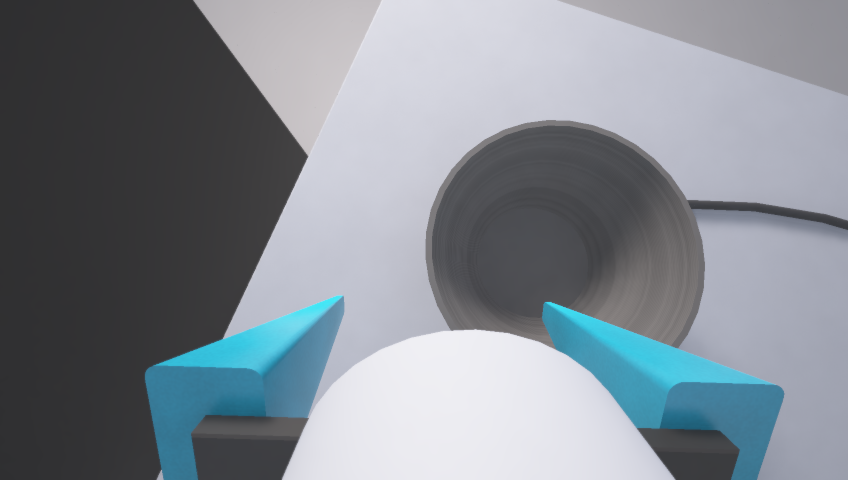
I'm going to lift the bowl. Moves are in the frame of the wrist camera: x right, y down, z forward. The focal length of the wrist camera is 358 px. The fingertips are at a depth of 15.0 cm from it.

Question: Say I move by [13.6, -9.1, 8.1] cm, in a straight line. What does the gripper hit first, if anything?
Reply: The bowl

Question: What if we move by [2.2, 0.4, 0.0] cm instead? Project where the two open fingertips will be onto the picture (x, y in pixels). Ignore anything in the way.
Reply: [396, 312] and [594, 319]

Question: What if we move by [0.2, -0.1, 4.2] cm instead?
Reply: [364, 287] and [519, 292]

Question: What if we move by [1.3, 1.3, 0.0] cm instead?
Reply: [375, 334] and [574, 341]

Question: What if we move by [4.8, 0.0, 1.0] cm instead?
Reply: [457, 300] and [643, 306]

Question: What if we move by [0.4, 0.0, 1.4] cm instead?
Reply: [360, 298] and [541, 304]

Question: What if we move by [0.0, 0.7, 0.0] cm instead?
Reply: [344, 321] and [542, 328]

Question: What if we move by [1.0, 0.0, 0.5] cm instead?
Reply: [369, 302] and [562, 308]

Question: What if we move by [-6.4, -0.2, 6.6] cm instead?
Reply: [262, 281] and [399, 286]
